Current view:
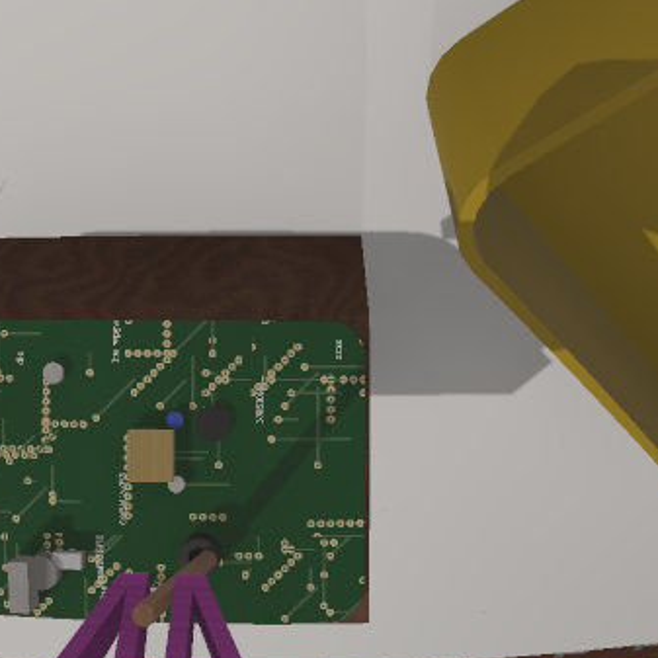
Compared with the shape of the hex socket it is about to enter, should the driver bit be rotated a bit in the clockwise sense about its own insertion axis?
Yes

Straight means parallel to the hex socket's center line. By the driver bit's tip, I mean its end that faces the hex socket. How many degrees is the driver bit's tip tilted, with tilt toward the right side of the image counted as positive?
7.9°

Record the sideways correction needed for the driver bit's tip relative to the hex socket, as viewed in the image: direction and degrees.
Left, 7.9°

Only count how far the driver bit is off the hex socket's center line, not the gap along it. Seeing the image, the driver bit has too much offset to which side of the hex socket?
The right

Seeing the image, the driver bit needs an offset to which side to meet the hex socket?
The left
